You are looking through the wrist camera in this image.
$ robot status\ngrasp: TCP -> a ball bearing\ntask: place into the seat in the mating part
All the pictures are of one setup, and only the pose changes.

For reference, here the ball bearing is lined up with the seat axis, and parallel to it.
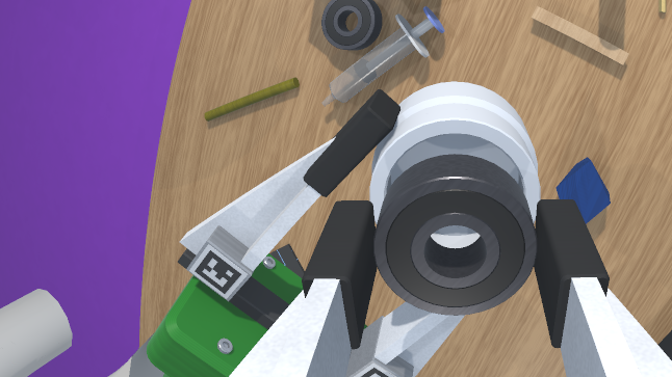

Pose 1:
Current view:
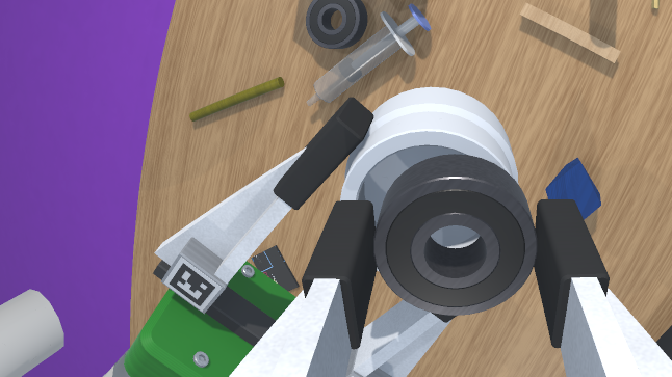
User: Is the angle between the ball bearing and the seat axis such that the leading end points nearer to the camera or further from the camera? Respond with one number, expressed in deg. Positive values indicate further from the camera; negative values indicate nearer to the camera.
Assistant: 1
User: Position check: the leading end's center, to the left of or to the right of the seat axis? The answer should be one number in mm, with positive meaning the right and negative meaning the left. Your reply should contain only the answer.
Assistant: 6.0
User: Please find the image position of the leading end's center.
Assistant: (455,224)
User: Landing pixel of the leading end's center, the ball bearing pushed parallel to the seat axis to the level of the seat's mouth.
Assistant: (455,213)

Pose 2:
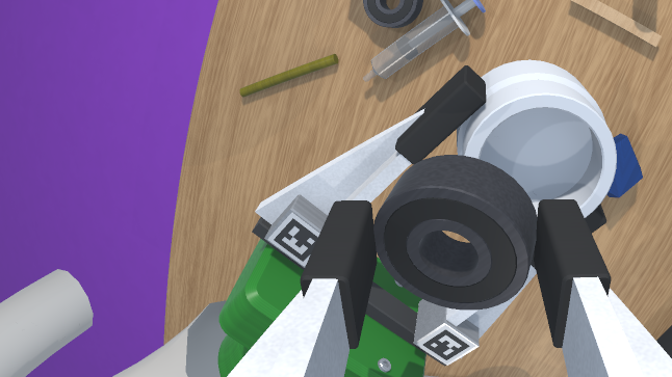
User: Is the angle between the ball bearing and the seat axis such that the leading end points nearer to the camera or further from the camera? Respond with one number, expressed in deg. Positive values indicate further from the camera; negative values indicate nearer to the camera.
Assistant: -4
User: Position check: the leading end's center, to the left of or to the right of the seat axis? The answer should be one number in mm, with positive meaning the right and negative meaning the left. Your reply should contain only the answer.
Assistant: -21.2
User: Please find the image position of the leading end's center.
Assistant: (462,220)
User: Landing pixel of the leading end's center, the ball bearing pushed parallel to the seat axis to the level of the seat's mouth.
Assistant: (461,171)

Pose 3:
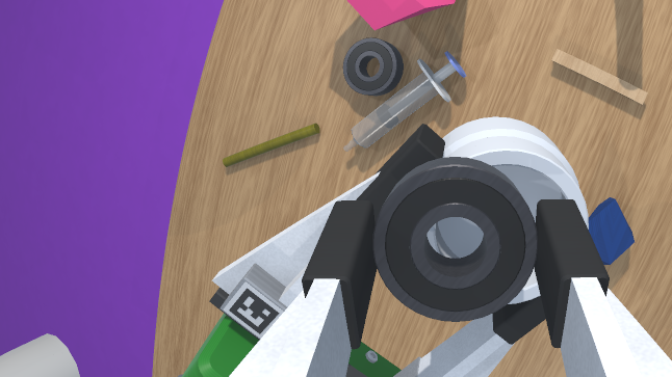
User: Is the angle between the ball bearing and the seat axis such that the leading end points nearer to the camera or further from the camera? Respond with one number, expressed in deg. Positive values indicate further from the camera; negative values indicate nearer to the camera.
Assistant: 8
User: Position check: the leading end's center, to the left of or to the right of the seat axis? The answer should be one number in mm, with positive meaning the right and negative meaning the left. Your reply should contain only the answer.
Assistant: -11.5
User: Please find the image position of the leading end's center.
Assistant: (455,231)
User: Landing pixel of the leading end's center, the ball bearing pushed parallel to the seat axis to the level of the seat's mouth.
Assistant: (455,216)

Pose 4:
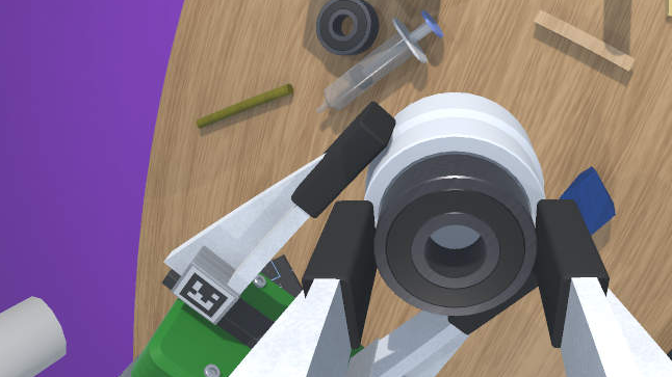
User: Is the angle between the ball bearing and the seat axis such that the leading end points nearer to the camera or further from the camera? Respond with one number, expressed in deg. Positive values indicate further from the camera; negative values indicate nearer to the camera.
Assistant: 0
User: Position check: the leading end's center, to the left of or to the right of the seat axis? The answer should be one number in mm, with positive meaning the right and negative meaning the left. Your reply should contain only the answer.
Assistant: 0.0
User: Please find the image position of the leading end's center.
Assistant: (455,224)
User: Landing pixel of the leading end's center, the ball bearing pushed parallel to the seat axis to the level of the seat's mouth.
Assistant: (455,224)
